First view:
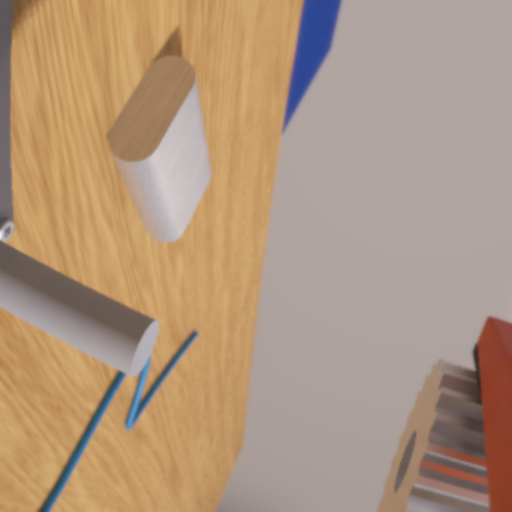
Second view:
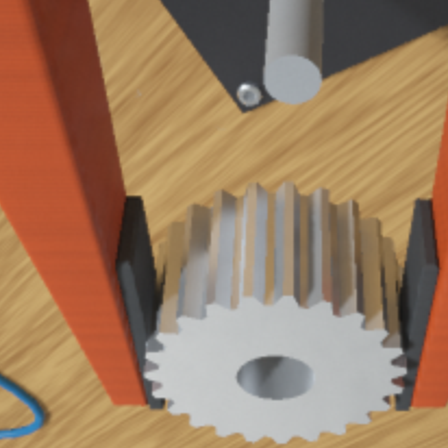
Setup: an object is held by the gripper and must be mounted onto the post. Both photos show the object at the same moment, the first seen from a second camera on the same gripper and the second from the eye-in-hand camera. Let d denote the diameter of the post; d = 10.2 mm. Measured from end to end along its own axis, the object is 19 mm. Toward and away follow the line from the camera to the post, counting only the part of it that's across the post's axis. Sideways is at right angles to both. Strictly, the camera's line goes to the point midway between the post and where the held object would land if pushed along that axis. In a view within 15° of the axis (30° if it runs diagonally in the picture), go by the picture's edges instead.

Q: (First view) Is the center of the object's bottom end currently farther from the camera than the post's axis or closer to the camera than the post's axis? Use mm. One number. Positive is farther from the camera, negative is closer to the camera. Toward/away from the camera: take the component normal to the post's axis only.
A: -0.7
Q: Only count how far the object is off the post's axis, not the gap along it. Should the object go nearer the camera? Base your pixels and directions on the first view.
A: No
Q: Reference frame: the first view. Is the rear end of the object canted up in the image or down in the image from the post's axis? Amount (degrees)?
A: Up, 1.5 degrees
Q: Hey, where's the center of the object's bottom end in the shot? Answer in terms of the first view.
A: [405, 461]
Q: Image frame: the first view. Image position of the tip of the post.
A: [145, 348]
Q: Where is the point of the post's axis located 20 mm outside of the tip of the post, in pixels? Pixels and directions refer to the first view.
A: [258, 399]
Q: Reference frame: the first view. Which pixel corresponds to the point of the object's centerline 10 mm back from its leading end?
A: [464, 479]
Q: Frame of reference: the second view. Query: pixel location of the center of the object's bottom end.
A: [277, 270]
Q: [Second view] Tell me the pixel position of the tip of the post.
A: [292, 80]
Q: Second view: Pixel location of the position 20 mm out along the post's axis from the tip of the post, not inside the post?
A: [288, 158]
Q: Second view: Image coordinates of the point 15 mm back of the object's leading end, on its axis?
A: [276, 353]
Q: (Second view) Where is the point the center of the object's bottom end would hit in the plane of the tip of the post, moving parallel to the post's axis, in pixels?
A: [289, 75]
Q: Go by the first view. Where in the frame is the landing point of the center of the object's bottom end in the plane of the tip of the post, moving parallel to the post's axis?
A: [141, 353]
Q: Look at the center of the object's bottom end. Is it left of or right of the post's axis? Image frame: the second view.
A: Left
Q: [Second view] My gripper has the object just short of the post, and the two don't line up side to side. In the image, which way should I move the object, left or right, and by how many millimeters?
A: Right, 0.6 mm
